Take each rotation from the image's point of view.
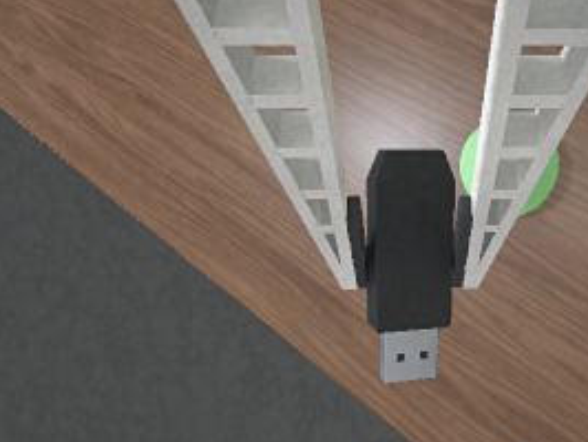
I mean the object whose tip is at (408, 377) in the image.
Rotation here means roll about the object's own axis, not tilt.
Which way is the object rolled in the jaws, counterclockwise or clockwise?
Counterclockwise

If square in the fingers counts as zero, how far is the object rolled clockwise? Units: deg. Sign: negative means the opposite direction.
-18
